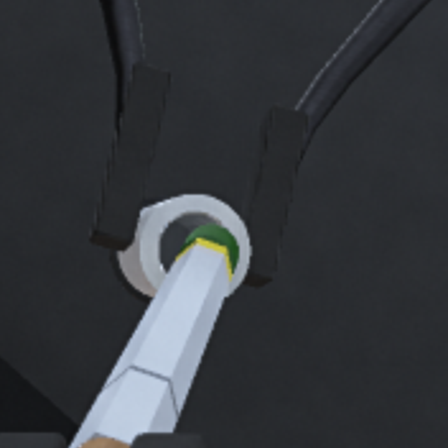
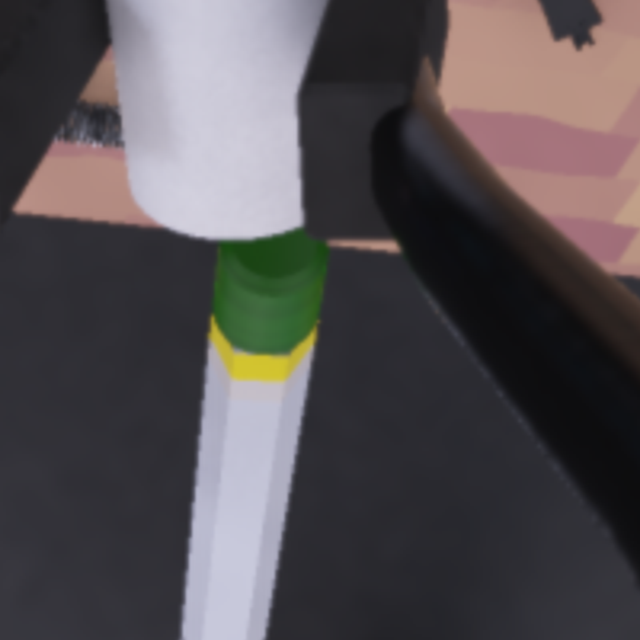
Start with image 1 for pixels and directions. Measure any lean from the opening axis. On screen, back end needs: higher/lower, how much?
Higher, 13°
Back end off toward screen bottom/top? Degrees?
Toward screen bottom, 13°
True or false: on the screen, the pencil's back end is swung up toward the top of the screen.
False
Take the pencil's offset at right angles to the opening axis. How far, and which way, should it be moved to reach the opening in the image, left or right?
2 mm left
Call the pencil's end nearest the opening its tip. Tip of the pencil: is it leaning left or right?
Right.
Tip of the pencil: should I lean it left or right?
Left.
